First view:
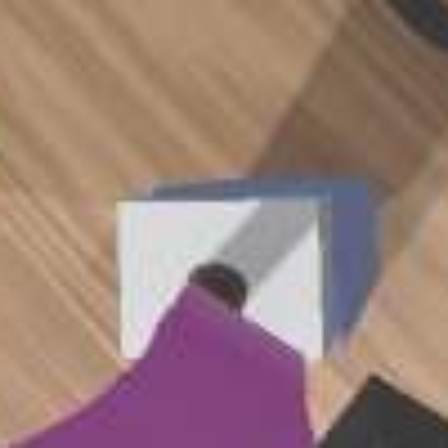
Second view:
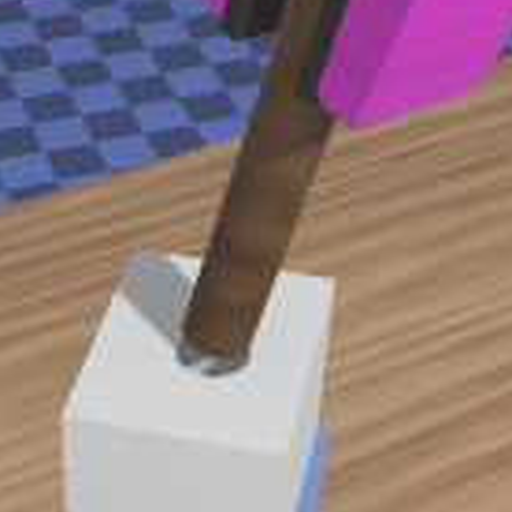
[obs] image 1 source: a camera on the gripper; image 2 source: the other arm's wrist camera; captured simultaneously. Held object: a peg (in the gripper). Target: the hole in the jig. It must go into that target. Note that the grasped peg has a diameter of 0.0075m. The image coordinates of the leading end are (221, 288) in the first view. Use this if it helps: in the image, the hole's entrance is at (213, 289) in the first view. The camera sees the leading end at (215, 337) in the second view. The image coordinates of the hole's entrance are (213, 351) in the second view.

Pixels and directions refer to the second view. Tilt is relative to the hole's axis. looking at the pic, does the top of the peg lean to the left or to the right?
right
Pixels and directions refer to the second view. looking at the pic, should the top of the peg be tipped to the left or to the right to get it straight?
left
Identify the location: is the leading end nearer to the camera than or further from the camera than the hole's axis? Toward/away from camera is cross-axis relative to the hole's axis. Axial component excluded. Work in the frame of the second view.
further
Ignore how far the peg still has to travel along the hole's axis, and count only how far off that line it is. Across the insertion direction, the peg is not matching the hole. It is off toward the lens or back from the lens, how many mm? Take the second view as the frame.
Back from the lens, 1.3 mm.
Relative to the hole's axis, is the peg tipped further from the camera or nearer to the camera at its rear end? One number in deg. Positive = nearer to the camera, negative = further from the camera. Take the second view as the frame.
1
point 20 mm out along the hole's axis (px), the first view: (188, 302)
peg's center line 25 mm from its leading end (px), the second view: (286, 136)
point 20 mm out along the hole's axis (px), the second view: (221, 187)
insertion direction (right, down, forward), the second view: [0.04, 0.69, 0.72]
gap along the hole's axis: 0.8 mm
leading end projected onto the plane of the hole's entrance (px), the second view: (214, 343)
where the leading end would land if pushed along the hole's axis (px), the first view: (222, 288)
